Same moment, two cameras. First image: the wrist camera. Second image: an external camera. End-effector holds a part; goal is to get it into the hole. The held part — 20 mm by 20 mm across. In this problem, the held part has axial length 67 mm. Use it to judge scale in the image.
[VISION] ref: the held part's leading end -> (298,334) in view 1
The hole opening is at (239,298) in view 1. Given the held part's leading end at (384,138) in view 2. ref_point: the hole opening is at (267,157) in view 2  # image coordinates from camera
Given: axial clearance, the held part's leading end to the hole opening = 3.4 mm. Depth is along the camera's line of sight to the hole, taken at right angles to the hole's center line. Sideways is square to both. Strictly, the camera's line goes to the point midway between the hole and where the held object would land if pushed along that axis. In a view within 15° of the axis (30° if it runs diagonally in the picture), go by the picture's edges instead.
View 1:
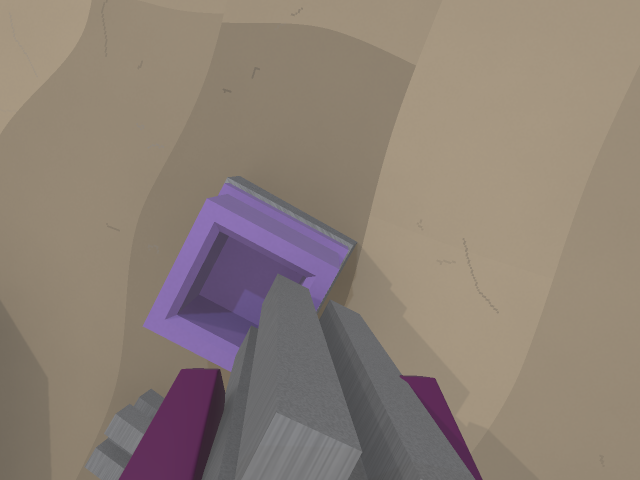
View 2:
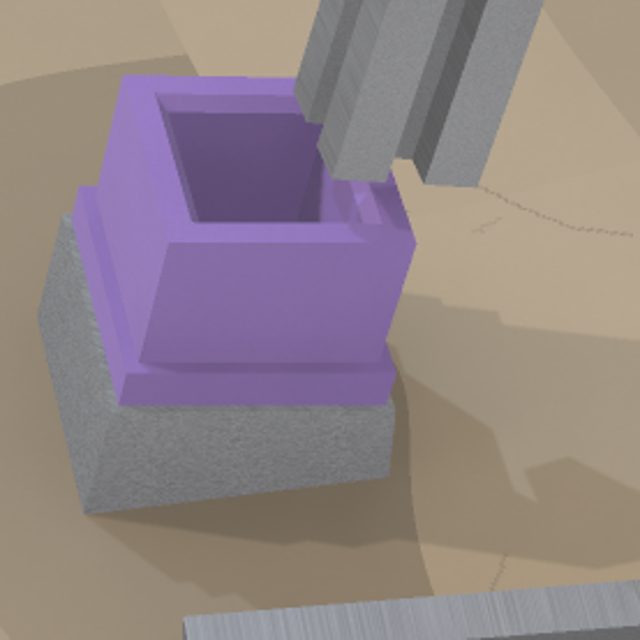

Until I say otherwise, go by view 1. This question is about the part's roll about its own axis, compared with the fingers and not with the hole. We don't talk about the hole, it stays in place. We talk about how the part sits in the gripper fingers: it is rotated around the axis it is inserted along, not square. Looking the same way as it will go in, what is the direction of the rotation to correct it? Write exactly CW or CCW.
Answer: CCW
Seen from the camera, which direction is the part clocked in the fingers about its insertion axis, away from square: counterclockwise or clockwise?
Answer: clockwise
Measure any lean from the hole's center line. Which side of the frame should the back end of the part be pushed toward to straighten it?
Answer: Left
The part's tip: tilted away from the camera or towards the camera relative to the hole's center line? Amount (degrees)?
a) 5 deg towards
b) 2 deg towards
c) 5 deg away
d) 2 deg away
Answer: c
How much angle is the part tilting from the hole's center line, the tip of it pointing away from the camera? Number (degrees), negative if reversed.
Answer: 5
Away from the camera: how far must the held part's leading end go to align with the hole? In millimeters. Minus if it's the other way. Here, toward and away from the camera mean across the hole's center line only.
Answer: -1
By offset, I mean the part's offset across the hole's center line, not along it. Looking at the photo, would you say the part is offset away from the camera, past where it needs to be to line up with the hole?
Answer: Yes
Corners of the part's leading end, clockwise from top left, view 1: (277,273), (359,314), (317,394), (235,355)
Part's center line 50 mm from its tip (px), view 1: (315,458)
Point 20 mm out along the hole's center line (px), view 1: (218,327)
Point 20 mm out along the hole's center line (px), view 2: (300,35)
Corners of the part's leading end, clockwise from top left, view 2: (292,90), (434,99), (477,187), (331,179)
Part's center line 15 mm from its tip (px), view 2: (416,40)
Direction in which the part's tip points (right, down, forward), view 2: [-0.18, 0.73, 0.66]
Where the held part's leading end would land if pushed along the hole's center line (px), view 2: (377,158)
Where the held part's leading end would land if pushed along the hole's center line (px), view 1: (299,329)
